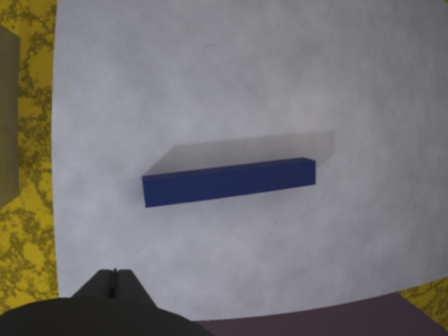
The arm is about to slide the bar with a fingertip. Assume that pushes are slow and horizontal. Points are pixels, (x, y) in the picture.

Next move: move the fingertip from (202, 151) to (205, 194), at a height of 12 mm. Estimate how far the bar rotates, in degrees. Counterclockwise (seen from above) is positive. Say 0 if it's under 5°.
19
